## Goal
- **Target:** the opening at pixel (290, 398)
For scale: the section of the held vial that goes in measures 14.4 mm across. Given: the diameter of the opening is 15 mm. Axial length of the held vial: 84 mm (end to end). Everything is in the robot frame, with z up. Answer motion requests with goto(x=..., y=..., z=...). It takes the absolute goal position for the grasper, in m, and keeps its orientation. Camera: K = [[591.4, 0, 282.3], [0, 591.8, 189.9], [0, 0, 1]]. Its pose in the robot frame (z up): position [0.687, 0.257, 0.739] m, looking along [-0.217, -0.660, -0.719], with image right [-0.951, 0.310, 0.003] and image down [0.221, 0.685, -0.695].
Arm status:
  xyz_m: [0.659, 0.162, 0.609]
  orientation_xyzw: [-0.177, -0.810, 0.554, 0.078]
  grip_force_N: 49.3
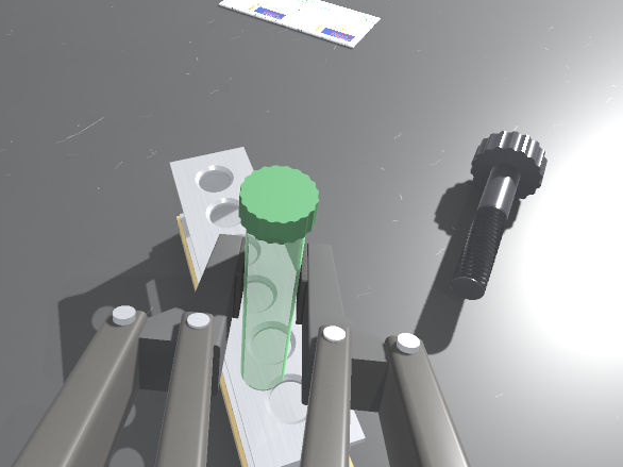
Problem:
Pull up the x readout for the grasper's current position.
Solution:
0.659 m

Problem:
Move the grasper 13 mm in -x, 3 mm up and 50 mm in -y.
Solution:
goto(x=0.646, y=0.112, z=0.612)
